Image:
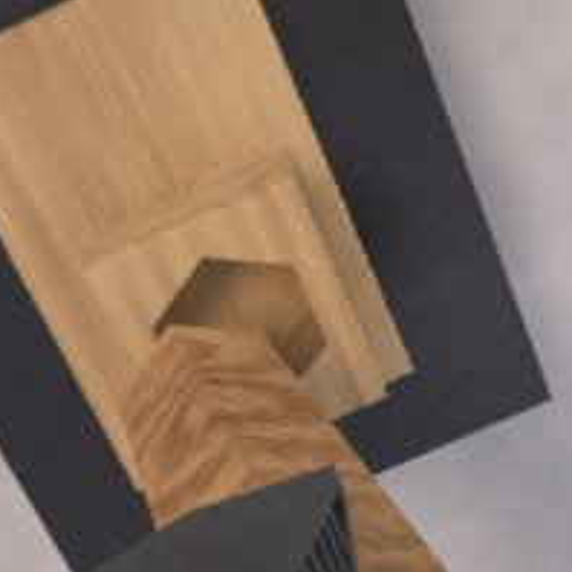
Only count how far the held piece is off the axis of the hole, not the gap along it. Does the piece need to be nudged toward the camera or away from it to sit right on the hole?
Toward it

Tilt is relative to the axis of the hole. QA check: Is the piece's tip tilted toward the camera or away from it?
The tip is tilted 2° away from the camera.

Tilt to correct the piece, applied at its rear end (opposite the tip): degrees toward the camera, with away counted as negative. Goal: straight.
-2°

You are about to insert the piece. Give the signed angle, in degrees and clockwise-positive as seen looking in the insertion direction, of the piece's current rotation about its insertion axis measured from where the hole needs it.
+3°

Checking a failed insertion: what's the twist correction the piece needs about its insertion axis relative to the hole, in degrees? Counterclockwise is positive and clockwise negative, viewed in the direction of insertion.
3°

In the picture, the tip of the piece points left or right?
left

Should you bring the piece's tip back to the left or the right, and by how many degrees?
The right, 8°

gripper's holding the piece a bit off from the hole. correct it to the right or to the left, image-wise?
to the right

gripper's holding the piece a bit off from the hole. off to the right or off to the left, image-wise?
to the left

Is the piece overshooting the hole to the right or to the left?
left
